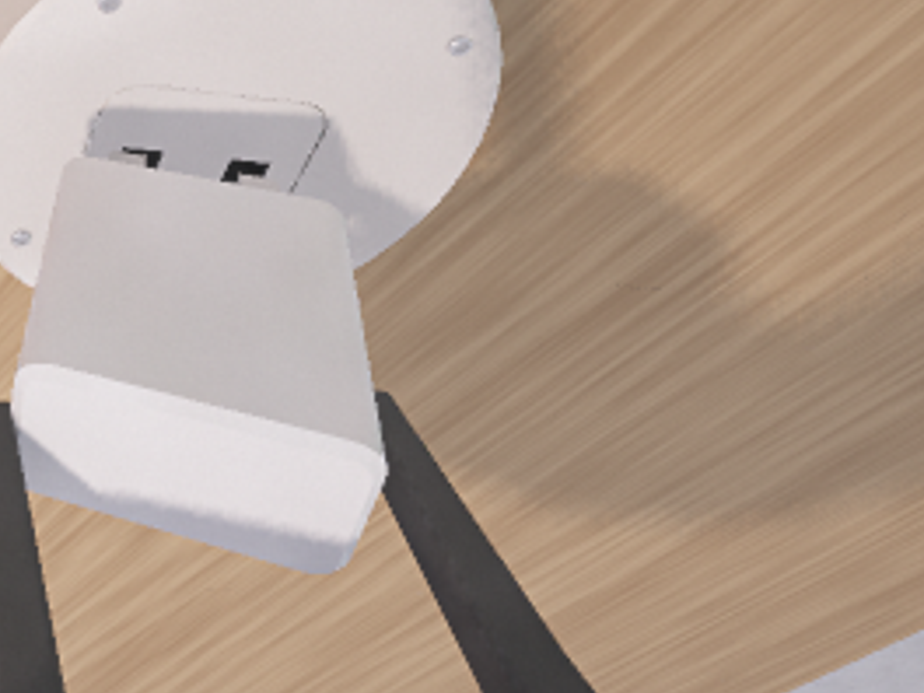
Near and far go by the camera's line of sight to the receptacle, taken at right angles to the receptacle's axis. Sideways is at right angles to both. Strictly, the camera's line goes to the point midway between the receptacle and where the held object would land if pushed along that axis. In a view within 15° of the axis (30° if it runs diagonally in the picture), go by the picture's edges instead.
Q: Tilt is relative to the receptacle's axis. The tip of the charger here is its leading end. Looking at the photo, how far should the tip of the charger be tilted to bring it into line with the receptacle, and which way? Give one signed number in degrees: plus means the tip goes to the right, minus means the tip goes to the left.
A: -17°
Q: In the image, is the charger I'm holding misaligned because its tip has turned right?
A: Yes
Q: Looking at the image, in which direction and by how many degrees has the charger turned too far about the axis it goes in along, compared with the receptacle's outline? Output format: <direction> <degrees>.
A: counterclockwise 10
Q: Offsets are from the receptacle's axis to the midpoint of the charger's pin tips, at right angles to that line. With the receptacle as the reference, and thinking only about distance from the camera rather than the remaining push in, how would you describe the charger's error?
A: Closer to the camera than the target
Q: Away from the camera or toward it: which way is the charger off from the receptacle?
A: toward
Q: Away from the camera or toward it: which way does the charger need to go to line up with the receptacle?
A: away
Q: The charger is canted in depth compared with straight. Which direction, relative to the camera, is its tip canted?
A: Away from the camera
